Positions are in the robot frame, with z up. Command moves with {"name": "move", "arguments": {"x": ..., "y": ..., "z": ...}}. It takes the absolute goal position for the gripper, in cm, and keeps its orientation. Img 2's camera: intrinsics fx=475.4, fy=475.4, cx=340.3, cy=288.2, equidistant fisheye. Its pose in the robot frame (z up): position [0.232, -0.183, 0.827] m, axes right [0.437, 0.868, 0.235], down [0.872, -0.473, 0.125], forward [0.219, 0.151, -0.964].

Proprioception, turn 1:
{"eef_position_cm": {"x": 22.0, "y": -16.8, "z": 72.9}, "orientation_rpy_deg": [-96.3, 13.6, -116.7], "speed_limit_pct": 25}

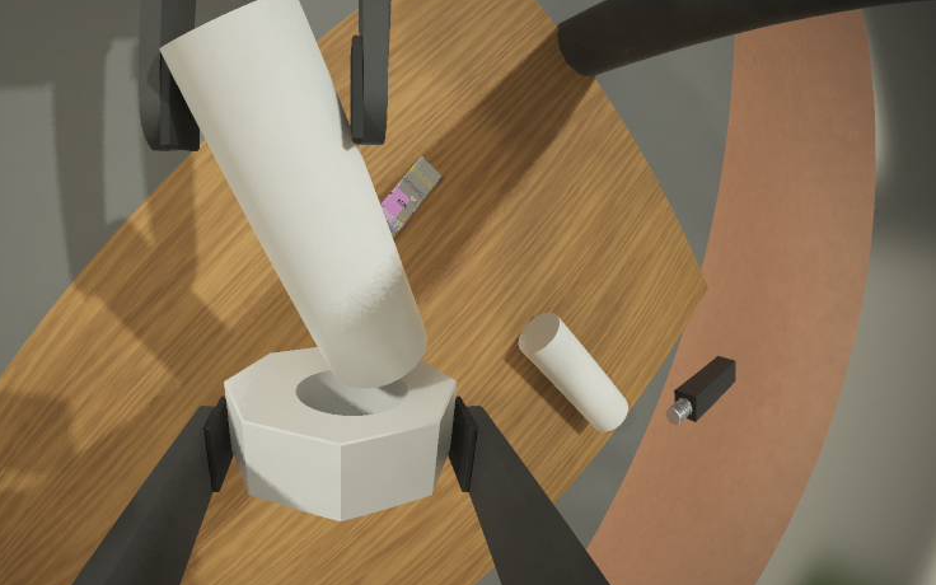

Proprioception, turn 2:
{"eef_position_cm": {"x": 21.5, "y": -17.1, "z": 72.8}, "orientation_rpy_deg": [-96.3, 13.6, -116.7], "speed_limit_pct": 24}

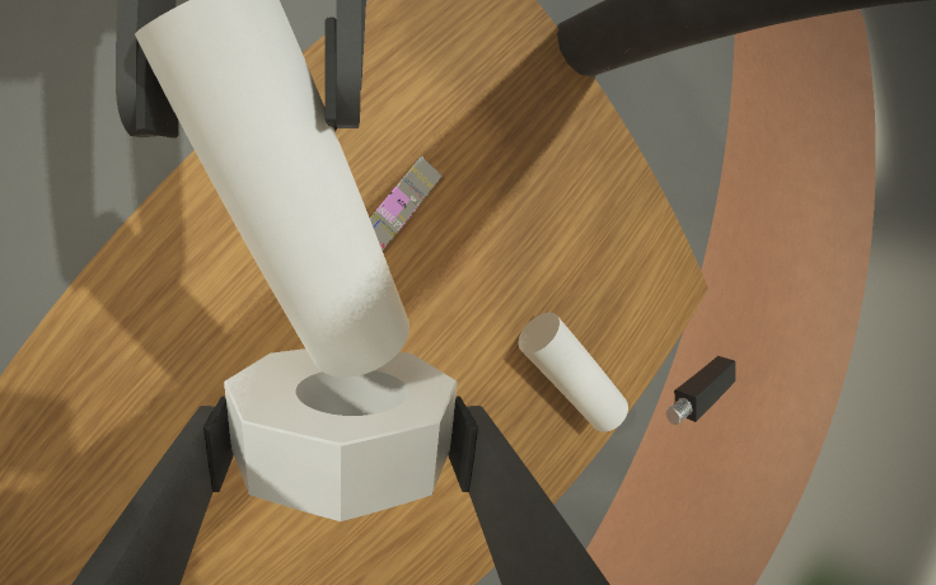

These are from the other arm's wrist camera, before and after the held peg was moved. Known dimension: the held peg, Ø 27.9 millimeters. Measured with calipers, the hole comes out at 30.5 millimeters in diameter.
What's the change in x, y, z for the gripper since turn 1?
{"x": -0.5, "y": -0.3, "z": -0.1}
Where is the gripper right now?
{"x": 21.5, "y": -17.1, "z": 72.8}
